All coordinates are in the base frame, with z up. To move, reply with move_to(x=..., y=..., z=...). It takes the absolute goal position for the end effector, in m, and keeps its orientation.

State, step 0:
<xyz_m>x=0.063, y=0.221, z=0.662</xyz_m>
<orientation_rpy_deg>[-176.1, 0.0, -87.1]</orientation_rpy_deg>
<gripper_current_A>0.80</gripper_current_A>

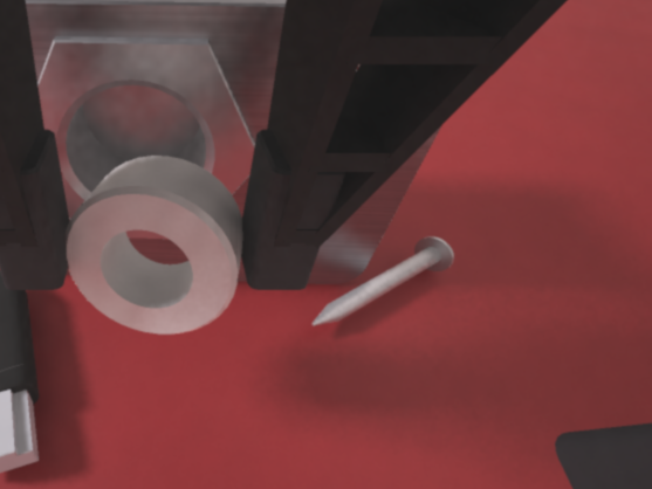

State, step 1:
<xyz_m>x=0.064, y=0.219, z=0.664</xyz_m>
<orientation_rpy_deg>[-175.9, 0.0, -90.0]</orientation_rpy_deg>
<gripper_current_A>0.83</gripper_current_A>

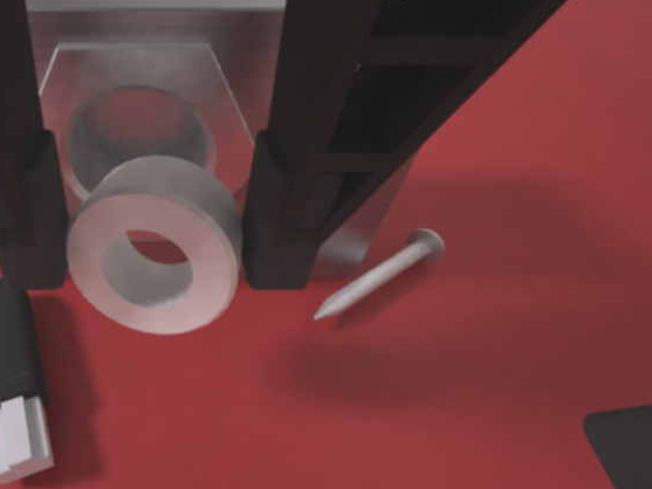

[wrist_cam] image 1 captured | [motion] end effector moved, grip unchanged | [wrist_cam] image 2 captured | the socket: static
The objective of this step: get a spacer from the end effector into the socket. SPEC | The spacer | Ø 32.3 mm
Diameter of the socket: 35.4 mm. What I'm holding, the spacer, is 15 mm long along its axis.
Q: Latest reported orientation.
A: [-175.9, 0.0, -90.0]
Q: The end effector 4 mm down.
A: move_to(x=0.064, y=0.219, z=0.660)
